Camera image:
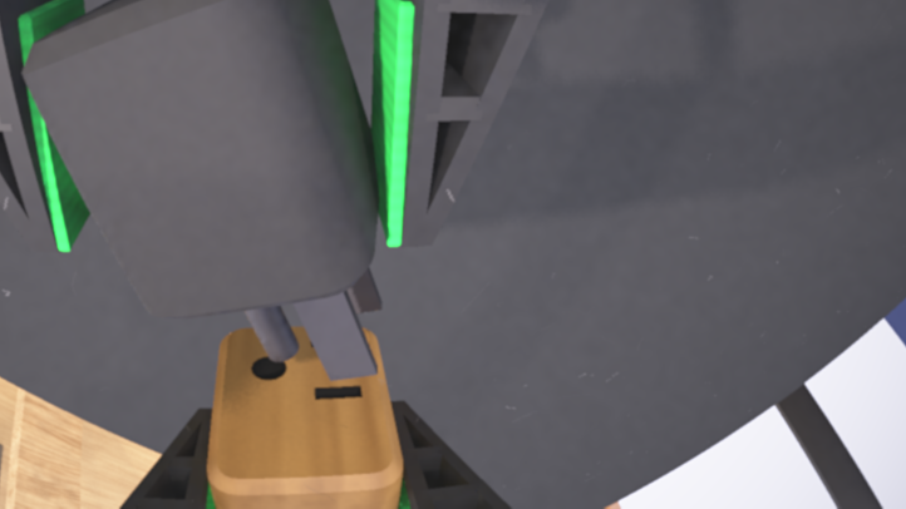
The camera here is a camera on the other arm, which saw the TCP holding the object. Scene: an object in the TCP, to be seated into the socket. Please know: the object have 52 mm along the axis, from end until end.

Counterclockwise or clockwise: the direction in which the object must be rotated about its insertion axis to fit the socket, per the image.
counterclockwise
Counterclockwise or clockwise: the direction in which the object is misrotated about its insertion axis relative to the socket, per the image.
clockwise
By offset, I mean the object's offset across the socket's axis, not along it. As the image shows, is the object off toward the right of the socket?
Yes
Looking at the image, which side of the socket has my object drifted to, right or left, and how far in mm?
Right, 3.0 mm
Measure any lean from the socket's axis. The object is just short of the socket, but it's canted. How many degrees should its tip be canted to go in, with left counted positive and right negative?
+18°
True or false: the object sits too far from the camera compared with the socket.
False
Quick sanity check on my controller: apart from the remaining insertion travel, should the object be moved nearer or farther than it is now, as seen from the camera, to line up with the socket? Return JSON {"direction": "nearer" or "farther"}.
{"direction": "farther"}
